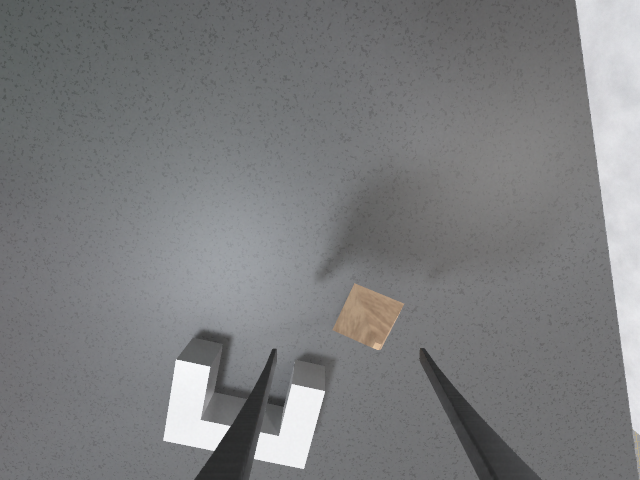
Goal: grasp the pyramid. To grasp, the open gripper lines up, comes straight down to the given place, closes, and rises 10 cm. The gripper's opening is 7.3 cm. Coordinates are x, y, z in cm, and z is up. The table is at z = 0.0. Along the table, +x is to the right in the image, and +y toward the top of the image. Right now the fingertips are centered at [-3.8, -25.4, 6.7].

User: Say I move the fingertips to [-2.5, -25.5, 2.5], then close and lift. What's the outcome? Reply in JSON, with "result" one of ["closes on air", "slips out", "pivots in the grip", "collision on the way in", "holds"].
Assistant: {"result": "slips out"}

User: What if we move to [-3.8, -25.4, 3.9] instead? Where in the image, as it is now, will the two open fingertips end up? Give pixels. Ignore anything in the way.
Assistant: [283, 328] and [406, 327]

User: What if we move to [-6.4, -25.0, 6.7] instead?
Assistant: [226, 347] and [369, 346]

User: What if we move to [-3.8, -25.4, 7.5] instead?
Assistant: [274, 363] and [424, 362]
